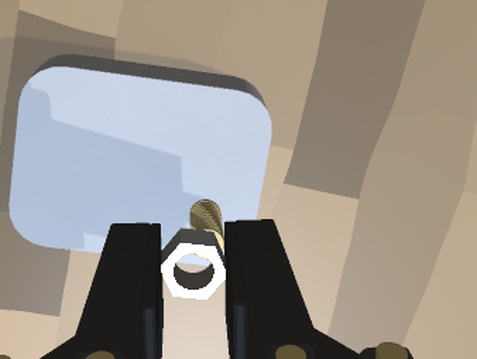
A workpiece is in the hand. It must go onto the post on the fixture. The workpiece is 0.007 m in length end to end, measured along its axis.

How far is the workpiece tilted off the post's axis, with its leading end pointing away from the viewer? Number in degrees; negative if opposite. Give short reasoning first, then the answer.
Leading end at [193, 254]
10 mm back along its center line: [193, 280]
If it were straight, that would be at [194, 279]
The difference has a component of 0.5 px away from the viewer
At about 4.28 px/mm, that's 0.5 / 4.28 = 0.1 mm
Its tail end leans asin(0.1 / 10) = 1° that way, so its leading end points toward the viewer
Answer: -1

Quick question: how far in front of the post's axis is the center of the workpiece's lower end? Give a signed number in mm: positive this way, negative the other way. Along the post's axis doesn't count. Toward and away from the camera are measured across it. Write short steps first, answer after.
Leading end at [193, 254], post at [207, 244]
Gap along the axis ≈ 1.3 mm
Pushed straight on, it lands at [193, 251]
Its miss has a component of 6.8 px away from the viewer
Scale that way ≈ 4.02 px/mm
Offset = 6.8 / 4.02 = 1.7 mm
Answer: -1.7

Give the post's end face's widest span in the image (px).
34 px

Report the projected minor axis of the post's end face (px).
31 px

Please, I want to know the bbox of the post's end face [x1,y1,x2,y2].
[190, 228, 224, 259]

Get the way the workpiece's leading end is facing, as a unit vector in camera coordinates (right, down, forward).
[-0.03, -0.23, 0.97]

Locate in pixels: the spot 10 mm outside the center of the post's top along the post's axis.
[209, 267]
